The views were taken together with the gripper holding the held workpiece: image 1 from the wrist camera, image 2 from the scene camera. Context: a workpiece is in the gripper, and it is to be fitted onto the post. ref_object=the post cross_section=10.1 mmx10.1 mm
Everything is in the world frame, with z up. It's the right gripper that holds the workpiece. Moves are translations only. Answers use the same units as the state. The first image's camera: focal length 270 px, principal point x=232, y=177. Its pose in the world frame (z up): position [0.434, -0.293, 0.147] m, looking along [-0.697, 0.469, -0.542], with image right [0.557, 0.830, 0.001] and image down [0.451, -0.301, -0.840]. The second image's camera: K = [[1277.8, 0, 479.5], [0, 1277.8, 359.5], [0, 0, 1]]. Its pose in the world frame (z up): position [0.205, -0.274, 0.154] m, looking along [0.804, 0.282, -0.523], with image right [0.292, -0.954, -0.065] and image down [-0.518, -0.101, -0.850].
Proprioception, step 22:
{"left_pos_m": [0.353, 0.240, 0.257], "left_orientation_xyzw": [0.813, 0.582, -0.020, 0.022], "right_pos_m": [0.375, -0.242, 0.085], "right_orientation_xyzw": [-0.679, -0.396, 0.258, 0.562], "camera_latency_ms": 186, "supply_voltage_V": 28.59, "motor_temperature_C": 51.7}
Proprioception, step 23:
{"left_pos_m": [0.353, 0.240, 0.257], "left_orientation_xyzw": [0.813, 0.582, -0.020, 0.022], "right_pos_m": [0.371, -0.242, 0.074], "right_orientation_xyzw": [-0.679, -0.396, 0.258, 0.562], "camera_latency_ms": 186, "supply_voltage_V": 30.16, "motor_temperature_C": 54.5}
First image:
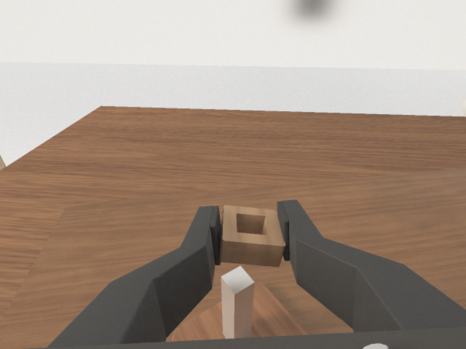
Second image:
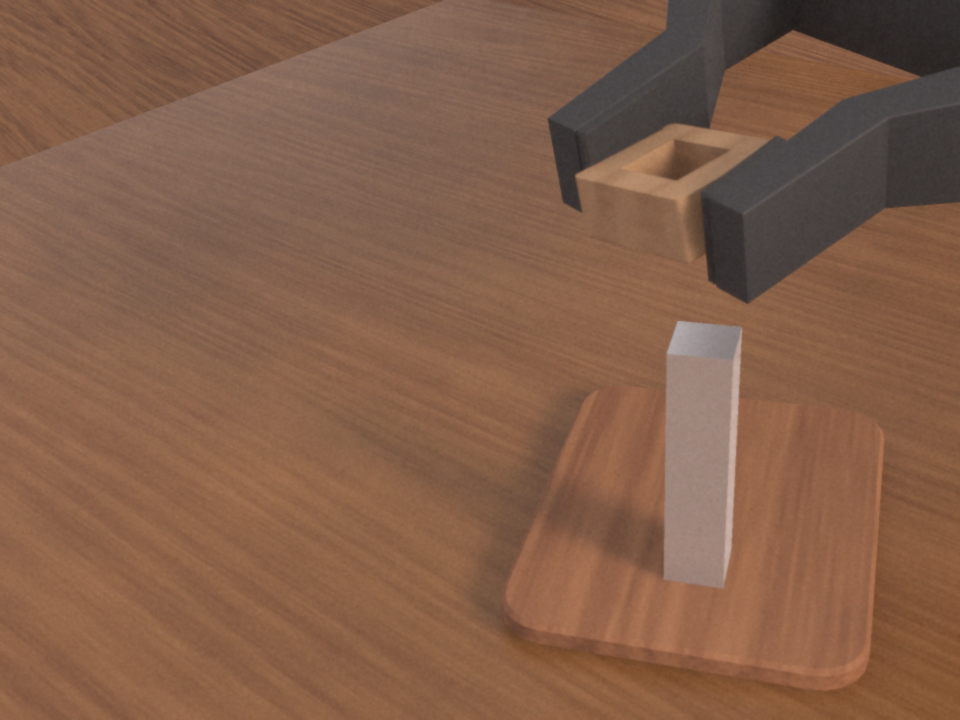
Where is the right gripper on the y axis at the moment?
-0.242

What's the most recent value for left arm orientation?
[0.813, 0.582, -0.020, 0.022]
